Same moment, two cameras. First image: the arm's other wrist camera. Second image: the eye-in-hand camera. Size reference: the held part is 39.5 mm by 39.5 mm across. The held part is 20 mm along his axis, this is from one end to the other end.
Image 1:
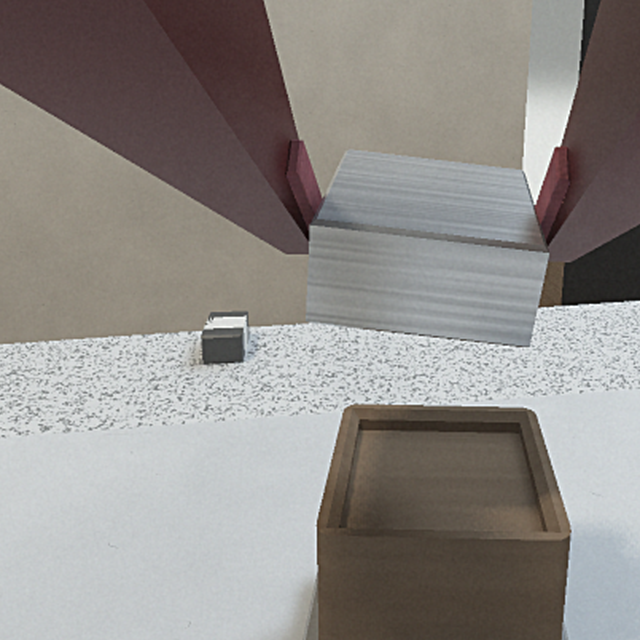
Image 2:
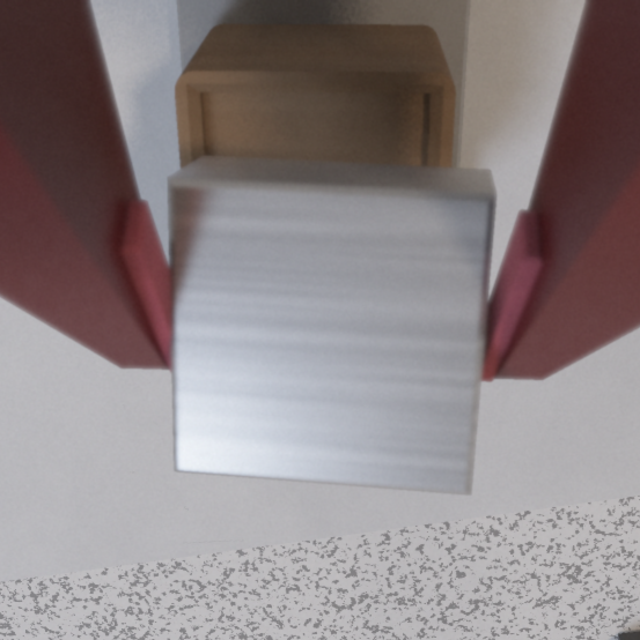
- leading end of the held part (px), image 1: (421, 283)
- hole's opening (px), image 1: (441, 461)
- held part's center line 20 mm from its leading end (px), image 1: (433, 191)
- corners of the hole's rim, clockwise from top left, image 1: (359, 412), (520, 415), (548, 525), (338, 520)
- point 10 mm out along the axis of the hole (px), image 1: (442, 420)
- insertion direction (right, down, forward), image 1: [-0.02, 0.97, 0.25]
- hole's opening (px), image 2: (315, 205)
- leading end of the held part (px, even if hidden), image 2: (340, 299)
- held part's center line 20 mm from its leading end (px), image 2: (324, 343)
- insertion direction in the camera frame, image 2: [0.02, -0.47, 0.88]
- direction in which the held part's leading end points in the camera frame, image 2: [0.11, -0.31, 0.94]
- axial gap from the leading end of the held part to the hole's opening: 41.5 mm
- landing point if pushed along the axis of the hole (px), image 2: (344, 197)
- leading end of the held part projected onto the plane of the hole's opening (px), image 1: (417, 464)
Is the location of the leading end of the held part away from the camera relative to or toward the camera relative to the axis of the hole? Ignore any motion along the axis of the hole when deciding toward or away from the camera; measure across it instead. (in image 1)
toward
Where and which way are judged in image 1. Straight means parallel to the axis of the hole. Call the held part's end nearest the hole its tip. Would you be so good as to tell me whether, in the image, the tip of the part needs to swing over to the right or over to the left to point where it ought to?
It needs to swing 5° over to the right.
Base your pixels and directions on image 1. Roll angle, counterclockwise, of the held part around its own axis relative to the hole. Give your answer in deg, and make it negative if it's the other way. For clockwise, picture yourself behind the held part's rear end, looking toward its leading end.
-1
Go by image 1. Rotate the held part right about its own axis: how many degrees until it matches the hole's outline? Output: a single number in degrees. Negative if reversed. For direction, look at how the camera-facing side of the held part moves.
1
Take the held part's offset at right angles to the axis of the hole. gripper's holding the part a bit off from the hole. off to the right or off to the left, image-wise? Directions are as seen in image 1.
to the left
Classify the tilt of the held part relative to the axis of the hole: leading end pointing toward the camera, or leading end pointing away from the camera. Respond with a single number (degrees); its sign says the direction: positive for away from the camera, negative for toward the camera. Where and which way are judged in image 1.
10
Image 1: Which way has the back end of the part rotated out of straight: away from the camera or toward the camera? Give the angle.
Toward the camera, 10°
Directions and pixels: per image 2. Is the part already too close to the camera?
Yes
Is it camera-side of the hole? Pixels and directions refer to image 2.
Yes.
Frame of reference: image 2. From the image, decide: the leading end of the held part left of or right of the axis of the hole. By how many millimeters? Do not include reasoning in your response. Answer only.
right, 5.1 mm
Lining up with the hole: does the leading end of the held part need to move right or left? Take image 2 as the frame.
left
